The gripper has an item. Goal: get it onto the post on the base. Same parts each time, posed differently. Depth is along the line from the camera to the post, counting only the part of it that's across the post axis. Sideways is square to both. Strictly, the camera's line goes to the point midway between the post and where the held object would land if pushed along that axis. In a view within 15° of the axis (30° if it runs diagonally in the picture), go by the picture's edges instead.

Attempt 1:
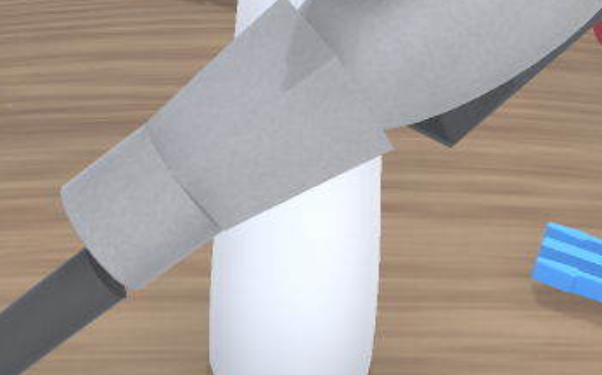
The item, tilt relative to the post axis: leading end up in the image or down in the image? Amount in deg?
0 degrees
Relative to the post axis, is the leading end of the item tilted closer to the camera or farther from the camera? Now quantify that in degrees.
0 degrees
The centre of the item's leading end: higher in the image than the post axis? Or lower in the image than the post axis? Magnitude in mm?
higher, 5 mm
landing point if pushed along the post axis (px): (89, 246)
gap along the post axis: 2 mm

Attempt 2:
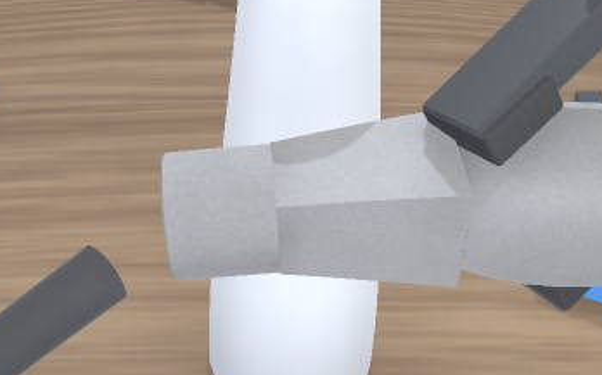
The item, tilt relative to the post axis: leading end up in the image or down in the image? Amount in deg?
up, 30 degrees
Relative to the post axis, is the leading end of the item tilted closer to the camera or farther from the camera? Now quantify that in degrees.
closer, 4 degrees
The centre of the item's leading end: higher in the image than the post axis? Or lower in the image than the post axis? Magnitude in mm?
higher, 1 mm
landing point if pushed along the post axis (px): (106, 262)
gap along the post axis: 12 mm

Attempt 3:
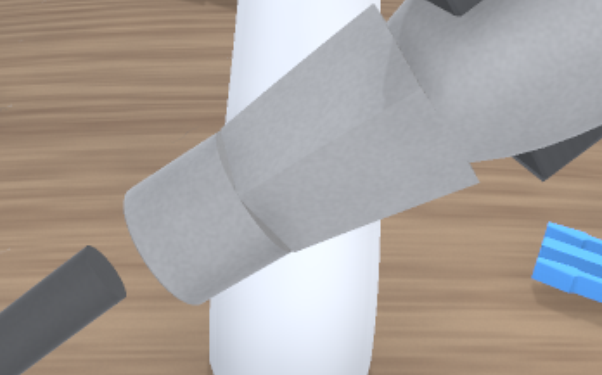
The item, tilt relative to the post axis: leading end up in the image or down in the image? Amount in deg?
up, 3 degrees
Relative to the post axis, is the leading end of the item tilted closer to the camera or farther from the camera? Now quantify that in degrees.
farther, 9 degrees
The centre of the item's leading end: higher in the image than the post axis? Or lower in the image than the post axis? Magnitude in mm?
lower, 2 mm
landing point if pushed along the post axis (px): (108, 287)
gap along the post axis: 11 mm

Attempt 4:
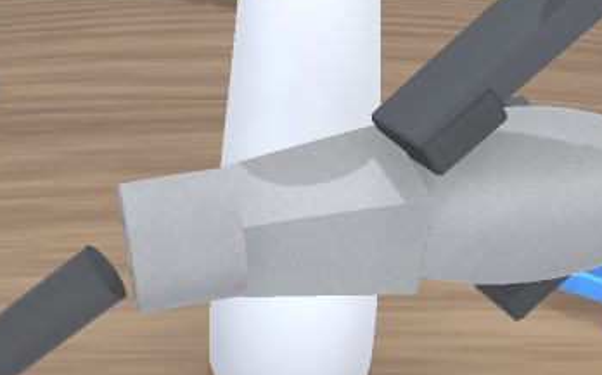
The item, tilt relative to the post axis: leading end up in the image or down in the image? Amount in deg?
up, 26 degrees
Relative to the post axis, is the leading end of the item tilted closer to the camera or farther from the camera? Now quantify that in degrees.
closer, 16 degrees
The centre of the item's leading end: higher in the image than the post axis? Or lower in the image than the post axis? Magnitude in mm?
higher, 1 mm
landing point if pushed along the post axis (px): (101, 268)
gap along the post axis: 5 mm

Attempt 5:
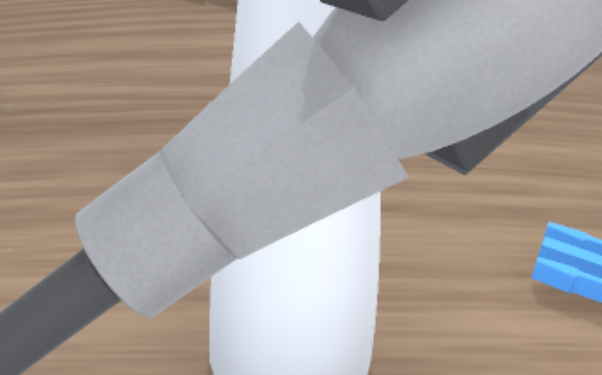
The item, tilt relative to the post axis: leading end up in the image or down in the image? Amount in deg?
0 degrees
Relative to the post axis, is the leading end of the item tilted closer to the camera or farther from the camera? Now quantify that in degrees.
0 degrees
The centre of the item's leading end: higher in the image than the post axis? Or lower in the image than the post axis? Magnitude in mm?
0 mm
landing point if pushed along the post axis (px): (106, 271)
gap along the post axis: 2 mm
